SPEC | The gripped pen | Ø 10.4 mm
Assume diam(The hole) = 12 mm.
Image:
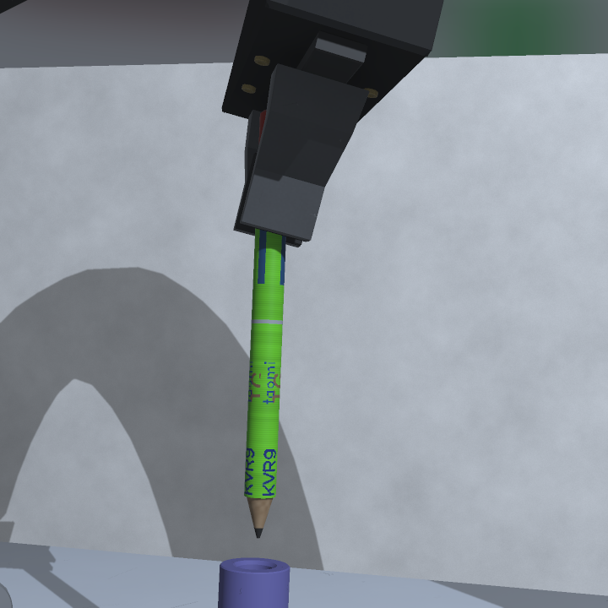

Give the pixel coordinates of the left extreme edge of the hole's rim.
(236, 564)
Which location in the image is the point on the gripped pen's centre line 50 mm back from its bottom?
(264, 384)
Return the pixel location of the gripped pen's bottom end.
(258, 538)
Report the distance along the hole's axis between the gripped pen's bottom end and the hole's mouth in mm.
8.7 mm
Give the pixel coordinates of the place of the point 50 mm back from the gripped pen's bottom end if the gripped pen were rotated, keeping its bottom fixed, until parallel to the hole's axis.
(264, 384)
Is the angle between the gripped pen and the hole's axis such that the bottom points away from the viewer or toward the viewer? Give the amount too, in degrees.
0 deg
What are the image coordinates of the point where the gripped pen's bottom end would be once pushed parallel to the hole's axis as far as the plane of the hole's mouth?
(257, 564)
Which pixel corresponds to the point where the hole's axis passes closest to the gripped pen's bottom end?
(256, 537)
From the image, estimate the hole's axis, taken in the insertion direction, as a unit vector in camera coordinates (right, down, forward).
[-0.04, 1.00, -0.05]
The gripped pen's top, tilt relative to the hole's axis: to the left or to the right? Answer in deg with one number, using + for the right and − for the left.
0
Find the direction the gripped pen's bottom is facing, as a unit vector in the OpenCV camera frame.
[-0.04, 1.00, -0.05]
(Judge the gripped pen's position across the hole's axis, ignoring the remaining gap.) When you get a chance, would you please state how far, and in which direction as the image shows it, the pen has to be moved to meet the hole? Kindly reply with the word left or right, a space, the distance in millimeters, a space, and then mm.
left 0.7 mm
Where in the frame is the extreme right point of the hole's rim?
(273, 565)
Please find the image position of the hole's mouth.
(254, 564)
